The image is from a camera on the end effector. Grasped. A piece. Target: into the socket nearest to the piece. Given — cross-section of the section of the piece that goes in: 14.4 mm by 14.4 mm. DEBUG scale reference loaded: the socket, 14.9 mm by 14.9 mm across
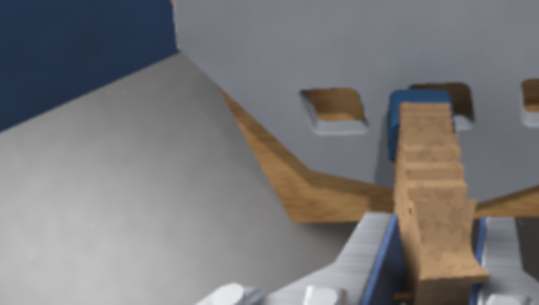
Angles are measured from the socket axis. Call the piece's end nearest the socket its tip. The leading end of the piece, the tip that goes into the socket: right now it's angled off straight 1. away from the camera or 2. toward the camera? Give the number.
2

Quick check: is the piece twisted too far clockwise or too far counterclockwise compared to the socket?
clockwise

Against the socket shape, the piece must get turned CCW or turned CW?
CCW

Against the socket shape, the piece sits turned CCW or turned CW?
CW

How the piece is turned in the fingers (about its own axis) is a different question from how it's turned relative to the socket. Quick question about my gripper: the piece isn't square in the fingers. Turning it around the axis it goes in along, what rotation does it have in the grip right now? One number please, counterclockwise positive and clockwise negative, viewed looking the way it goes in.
-15°

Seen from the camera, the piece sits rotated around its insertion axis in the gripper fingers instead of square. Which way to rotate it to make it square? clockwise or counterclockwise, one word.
counterclockwise

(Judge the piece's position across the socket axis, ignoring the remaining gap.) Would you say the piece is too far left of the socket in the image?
Yes

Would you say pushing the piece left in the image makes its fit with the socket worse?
Yes

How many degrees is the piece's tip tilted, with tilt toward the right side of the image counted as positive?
-13°

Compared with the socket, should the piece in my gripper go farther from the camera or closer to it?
It should go farther from the camera.
